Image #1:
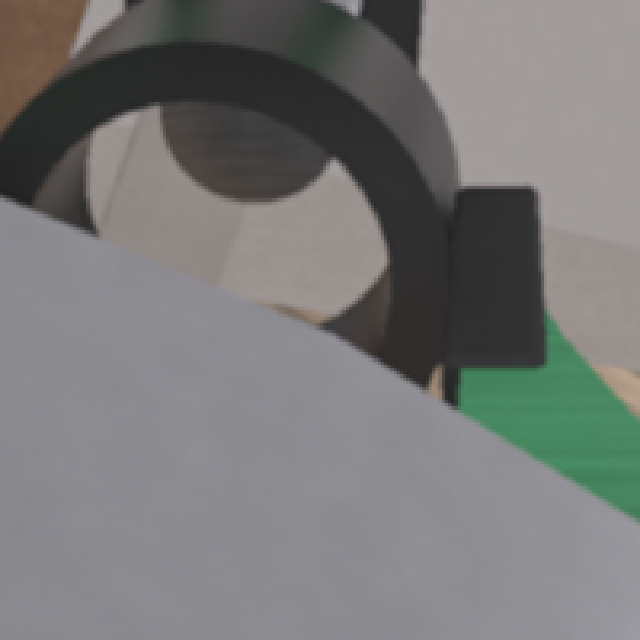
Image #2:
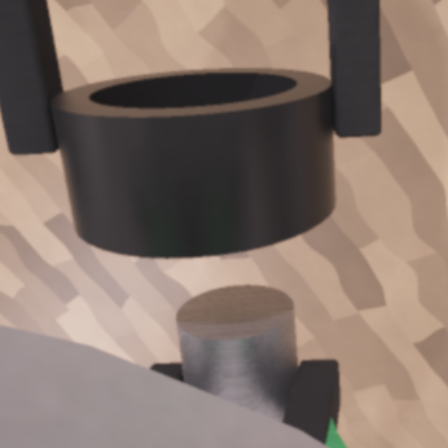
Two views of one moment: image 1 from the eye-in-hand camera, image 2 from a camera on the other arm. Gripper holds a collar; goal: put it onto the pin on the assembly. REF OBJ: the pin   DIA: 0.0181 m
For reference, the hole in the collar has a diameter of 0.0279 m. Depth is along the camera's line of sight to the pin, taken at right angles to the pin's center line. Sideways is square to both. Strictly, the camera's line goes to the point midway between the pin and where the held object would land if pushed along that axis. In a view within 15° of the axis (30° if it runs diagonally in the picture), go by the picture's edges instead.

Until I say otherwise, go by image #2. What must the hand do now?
It's lined up and straight, so guide it straight on.
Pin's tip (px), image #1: (250, 116)
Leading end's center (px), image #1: (245, 188)
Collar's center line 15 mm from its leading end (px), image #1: (210, 265)
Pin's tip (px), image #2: (235, 310)
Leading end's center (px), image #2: (209, 208)
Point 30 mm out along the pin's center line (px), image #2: (215, 116)
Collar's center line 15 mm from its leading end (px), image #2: (197, 106)
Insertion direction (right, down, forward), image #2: [0.04, 0.93, 0.37]
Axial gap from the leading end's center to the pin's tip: 16.5 mm
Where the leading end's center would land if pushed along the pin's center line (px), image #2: (220, 309)
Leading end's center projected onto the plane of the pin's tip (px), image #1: (275, 122)
